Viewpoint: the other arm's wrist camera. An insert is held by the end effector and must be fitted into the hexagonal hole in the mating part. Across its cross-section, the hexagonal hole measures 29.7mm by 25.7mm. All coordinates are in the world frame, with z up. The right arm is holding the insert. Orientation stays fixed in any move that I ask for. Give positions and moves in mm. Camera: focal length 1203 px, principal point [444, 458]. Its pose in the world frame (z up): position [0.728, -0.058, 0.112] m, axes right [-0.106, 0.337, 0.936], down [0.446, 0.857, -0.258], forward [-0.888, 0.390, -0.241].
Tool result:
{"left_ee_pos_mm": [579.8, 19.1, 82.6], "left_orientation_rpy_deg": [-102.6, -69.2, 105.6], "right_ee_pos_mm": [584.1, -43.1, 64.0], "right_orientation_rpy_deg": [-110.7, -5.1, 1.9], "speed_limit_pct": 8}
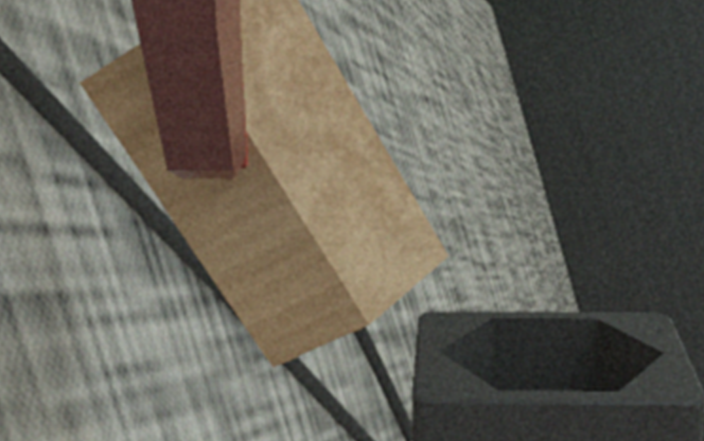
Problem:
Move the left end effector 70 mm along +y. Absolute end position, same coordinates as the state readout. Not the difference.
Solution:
[579.8, 89.1, 82.6]
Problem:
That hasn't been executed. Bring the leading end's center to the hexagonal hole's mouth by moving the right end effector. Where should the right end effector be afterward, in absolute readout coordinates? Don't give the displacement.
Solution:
[580.7, -27.5, 85.5]
